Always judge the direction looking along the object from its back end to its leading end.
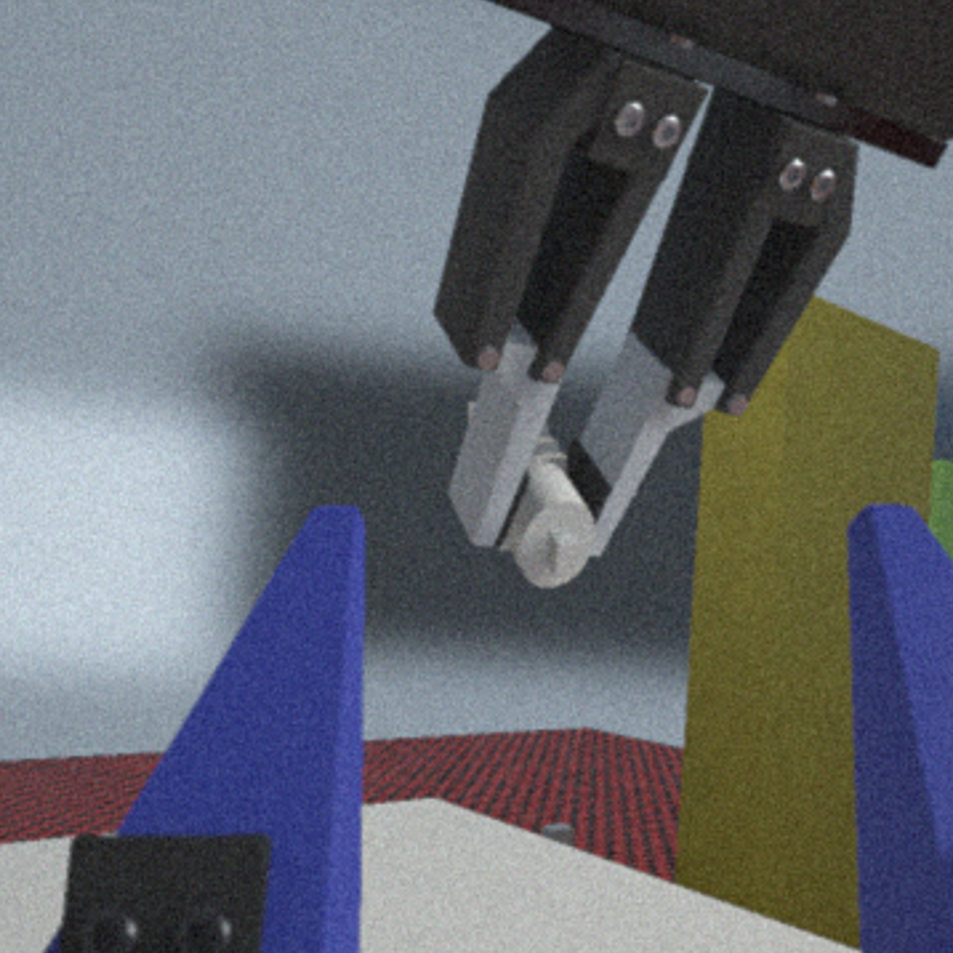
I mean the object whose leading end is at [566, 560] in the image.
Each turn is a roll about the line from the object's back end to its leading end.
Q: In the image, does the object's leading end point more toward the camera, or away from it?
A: toward

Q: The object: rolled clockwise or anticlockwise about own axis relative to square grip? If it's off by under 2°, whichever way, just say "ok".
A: clockwise
